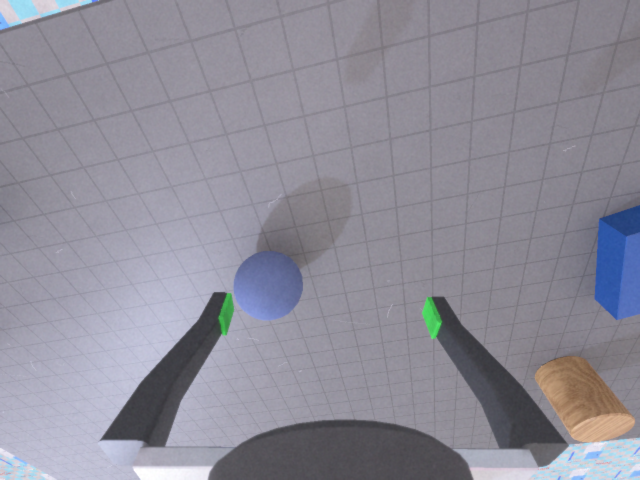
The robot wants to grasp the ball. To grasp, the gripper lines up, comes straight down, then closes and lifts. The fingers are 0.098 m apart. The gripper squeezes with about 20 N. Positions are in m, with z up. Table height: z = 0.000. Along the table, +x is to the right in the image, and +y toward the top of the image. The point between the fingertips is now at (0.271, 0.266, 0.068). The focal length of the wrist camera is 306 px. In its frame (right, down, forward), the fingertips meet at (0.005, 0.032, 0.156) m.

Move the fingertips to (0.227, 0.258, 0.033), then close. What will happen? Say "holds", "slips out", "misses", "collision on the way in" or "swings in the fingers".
slips out

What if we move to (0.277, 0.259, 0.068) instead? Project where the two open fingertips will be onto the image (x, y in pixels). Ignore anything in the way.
(247, 311) and (433, 314)

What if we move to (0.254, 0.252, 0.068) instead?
(205, 319) and (388, 323)

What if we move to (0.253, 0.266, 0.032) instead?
(217, 257) and (378, 261)

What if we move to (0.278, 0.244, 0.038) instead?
(261, 291) and (415, 294)

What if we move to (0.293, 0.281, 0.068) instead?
(275, 279) and (475, 283)

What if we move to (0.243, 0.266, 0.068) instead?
(178, 301) and (370, 305)

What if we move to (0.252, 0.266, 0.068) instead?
(195, 301) and (387, 304)
